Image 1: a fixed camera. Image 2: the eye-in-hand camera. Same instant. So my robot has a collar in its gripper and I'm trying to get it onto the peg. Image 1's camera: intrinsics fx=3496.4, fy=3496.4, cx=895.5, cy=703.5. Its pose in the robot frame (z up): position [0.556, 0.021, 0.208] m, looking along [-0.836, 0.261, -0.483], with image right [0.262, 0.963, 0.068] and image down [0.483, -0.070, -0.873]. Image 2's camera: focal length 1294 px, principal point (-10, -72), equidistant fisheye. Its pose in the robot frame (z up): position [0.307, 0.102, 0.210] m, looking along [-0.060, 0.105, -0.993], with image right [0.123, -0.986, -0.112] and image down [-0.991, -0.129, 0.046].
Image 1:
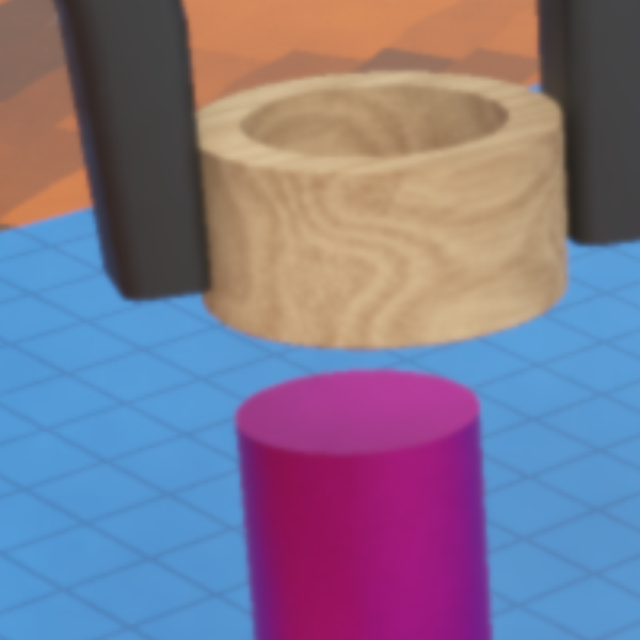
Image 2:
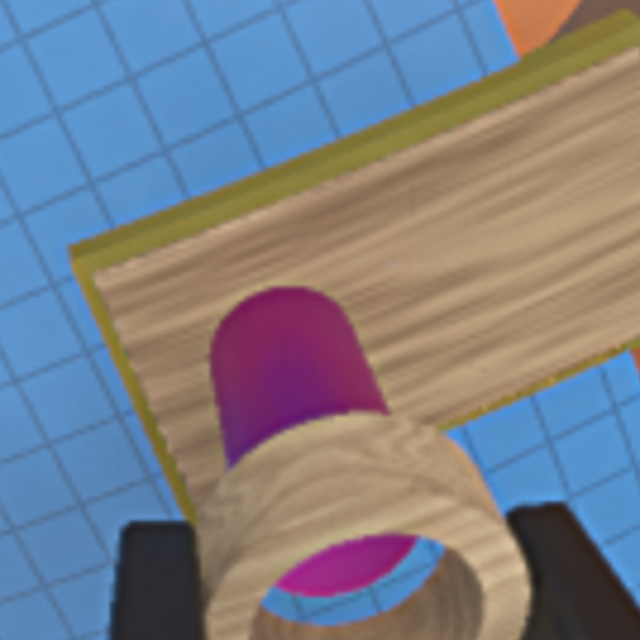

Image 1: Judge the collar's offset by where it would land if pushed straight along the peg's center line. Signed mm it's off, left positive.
-3.7 mm

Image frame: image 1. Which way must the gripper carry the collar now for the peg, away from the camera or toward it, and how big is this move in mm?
Away from the camera, 6.7 mm.

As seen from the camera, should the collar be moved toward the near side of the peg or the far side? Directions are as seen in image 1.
far
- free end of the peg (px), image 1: (357, 410)
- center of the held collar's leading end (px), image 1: (386, 290)
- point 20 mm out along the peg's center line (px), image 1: (344, 223)
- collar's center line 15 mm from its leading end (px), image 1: (376, 144)
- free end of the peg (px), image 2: (333, 523)
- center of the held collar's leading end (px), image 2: (342, 541)
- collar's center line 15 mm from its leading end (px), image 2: (364, 616)
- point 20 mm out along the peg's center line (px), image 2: (359, 613)
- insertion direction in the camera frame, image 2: [0.07, -0.14, 0.99]
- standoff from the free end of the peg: 14.9 mm
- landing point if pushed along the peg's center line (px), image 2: (323, 477)
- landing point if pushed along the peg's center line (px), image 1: (395, 430)
